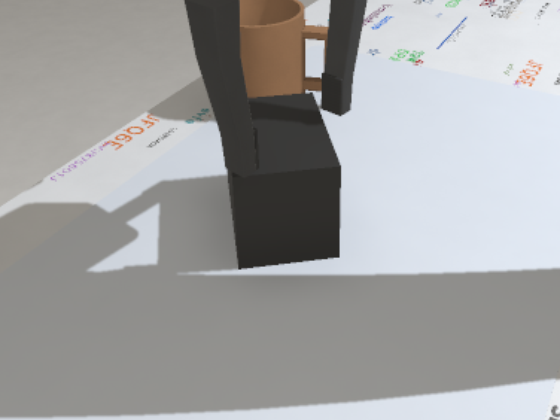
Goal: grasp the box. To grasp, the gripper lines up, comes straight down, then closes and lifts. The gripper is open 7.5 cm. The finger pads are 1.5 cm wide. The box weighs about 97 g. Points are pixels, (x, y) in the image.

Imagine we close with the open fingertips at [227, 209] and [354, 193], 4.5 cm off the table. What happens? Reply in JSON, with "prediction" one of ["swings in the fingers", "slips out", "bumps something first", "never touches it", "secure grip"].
{"prediction": "secure grip"}
